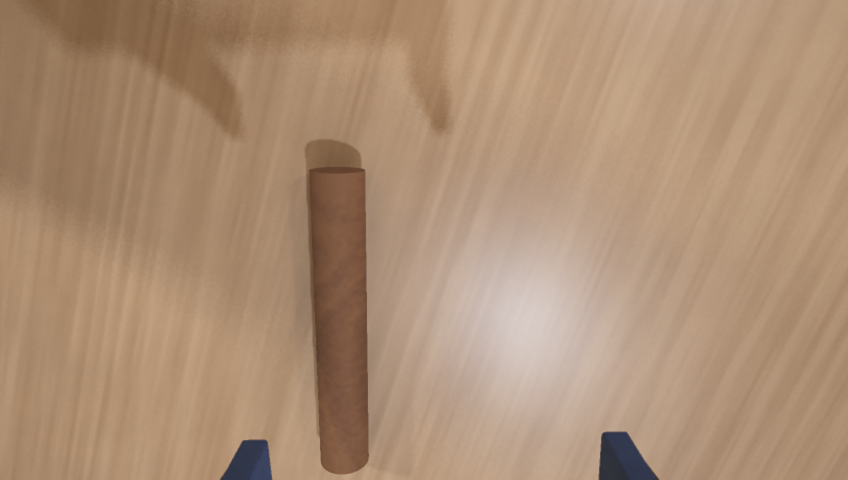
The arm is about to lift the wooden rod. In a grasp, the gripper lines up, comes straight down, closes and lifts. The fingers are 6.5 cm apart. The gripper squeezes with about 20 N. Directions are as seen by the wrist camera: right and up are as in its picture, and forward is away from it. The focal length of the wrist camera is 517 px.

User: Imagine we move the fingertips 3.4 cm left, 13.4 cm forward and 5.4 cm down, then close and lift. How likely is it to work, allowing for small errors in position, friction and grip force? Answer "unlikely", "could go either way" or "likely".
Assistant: likely

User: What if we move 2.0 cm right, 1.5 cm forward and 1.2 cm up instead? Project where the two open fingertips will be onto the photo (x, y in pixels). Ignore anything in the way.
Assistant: (376, 388) and (662, 381)

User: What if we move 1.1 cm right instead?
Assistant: (326, 472) and (653, 465)

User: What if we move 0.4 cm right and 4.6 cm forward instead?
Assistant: (334, 400) and (558, 395)
